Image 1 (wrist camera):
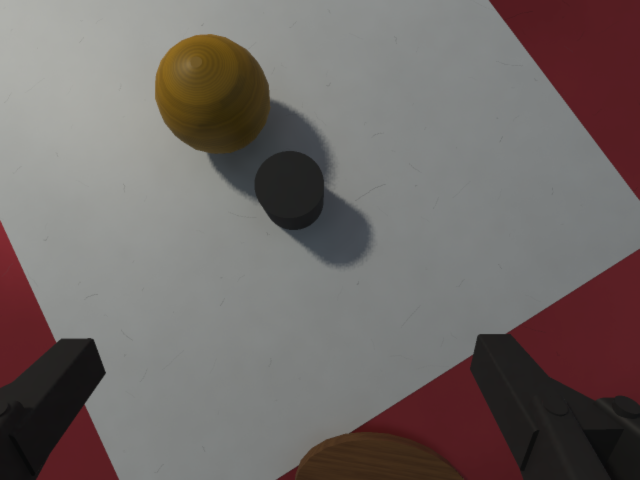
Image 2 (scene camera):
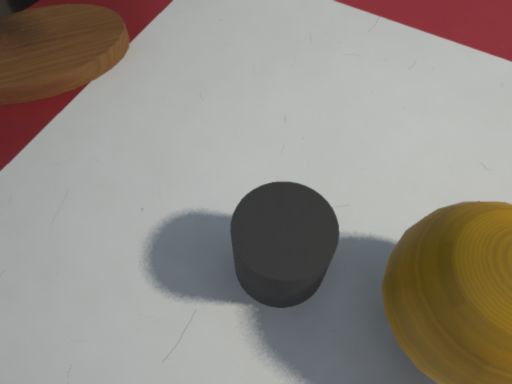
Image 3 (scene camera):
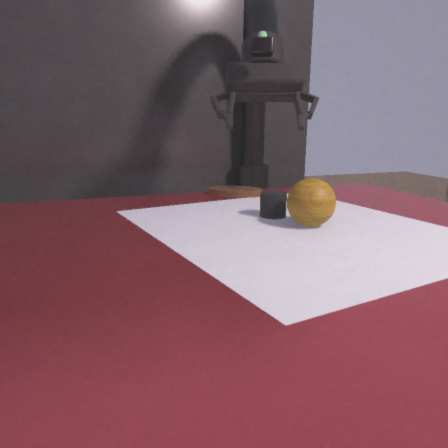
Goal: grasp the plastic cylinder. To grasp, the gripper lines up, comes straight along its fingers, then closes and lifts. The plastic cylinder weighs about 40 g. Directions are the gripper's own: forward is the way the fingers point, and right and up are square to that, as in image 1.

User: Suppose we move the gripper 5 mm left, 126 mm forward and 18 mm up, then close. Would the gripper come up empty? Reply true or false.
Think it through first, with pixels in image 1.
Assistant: Open fingertips: (202, 174) and (386, 172)
Their height above the table: 34 mm
Way in: clear.
The fingers overlap it by 7 mm from their tips.
Width at the pads: 39 mm
Once gripped, the pads press on it head-on.
Weight: about 40 g
Center of mass: (291, 193)
The pads can hold that.
Answer: false

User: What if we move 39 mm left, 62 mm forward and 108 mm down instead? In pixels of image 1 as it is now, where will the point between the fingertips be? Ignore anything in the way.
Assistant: (237, 420)

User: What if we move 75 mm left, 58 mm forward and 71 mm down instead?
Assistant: (157, 380)
